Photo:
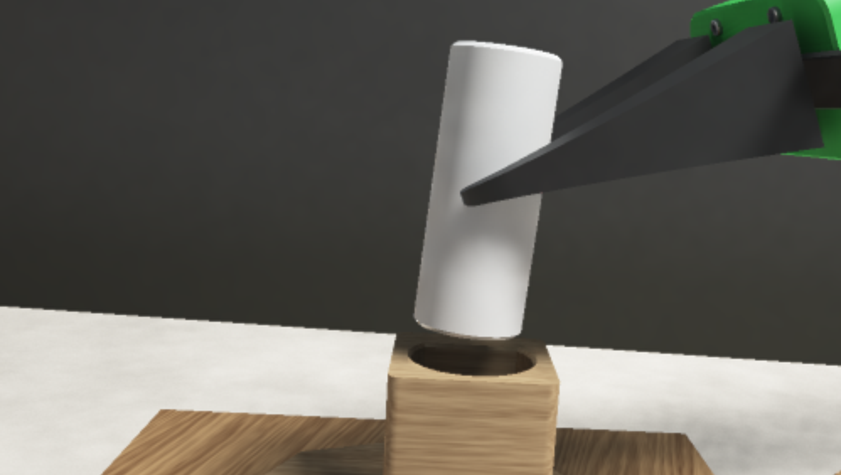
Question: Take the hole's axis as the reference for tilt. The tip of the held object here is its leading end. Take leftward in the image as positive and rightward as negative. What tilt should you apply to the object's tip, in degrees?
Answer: -5°
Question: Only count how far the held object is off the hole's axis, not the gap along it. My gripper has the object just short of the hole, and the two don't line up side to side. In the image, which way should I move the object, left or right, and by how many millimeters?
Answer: Right, 2.0 mm
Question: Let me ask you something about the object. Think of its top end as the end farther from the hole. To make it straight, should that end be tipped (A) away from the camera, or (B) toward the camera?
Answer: B
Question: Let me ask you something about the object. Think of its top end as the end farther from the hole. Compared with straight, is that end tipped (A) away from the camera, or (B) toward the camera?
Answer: A
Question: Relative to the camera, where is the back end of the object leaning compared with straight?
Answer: Away from the camera
